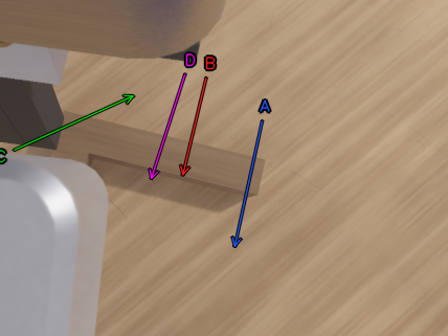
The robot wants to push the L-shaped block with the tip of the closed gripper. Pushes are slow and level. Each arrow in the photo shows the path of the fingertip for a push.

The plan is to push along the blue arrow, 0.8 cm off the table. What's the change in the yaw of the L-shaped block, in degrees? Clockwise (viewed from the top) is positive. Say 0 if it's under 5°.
38
